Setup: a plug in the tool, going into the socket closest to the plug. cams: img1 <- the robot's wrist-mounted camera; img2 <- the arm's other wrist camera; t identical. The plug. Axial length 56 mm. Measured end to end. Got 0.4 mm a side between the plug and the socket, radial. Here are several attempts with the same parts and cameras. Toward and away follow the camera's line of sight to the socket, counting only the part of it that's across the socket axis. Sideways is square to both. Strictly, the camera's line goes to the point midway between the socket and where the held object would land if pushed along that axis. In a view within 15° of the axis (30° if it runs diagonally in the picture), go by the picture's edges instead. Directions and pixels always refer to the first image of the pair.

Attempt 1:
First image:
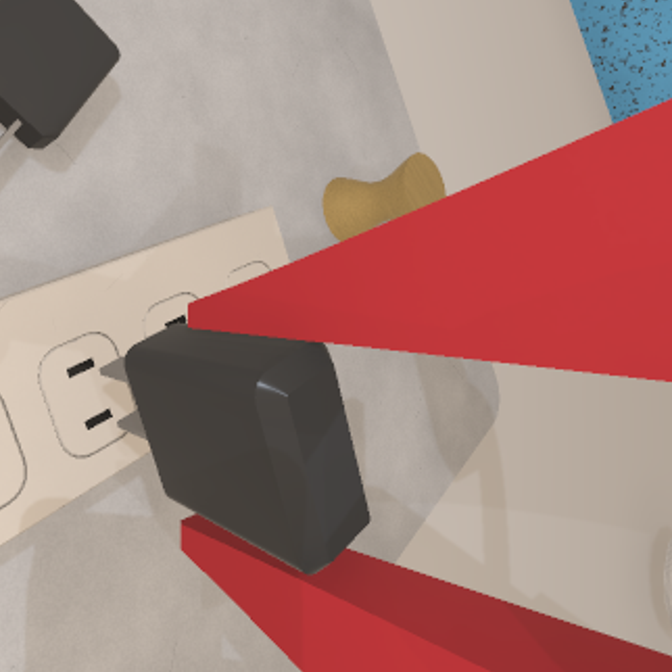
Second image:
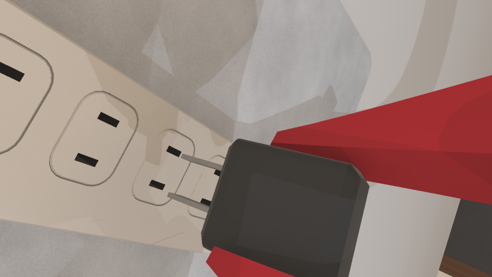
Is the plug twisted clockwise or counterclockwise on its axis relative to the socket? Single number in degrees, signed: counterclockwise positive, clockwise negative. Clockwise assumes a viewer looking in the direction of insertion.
+2.8

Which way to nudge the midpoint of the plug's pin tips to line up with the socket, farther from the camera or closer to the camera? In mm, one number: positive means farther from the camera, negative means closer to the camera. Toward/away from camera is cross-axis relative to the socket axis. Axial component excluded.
-1.9

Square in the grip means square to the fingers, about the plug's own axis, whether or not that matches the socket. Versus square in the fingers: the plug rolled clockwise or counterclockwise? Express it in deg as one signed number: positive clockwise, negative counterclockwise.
-22.4

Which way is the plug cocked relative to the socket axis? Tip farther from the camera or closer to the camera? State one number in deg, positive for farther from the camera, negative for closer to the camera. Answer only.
-1.6

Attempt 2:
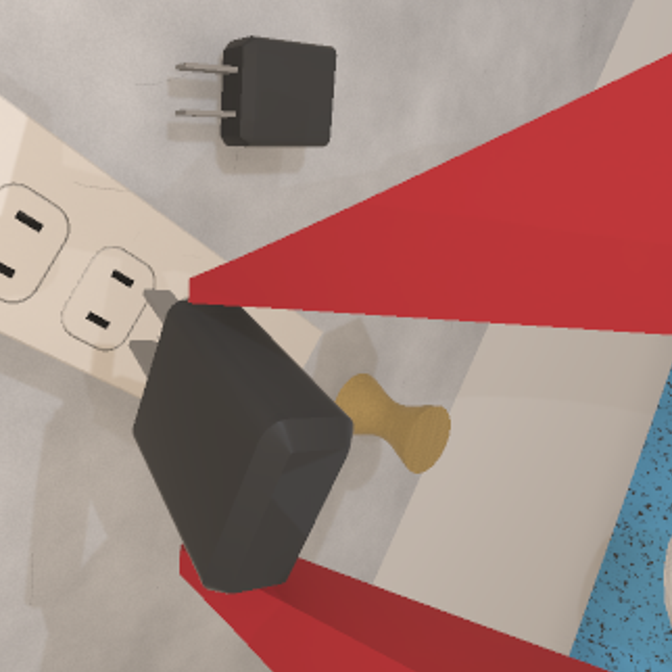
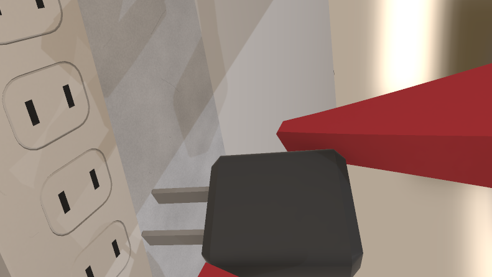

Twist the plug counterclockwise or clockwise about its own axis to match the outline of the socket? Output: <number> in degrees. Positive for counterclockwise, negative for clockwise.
-25.5

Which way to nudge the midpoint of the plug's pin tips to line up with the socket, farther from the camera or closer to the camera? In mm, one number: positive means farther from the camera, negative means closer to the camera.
+4.2

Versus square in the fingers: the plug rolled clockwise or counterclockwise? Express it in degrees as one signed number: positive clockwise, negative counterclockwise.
+2.5

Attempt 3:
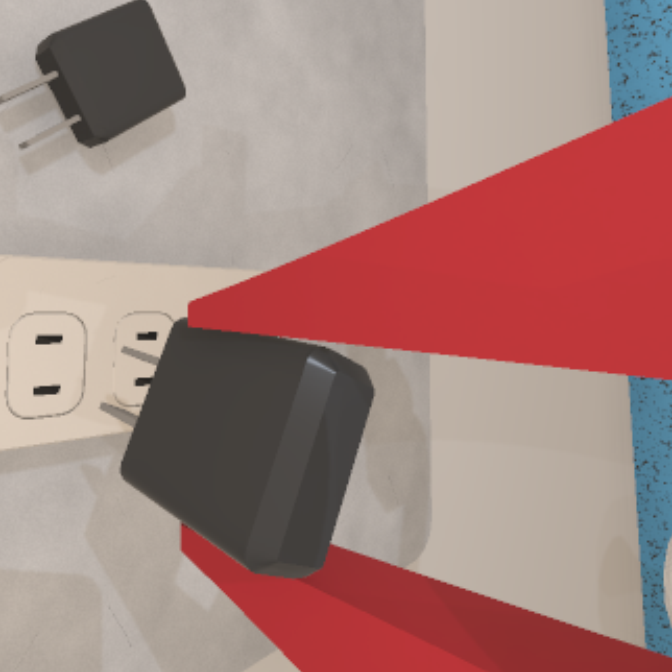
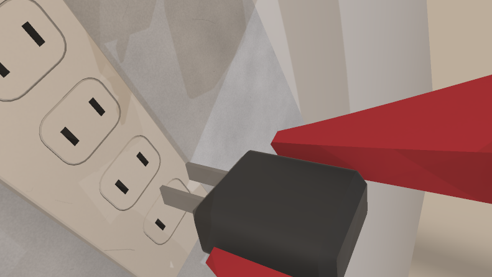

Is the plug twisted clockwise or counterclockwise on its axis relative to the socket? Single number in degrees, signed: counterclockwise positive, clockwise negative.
-20.5

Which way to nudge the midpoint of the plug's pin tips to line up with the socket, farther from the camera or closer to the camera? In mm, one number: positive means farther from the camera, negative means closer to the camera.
-5.4

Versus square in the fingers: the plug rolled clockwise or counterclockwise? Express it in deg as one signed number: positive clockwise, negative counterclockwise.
+20.5
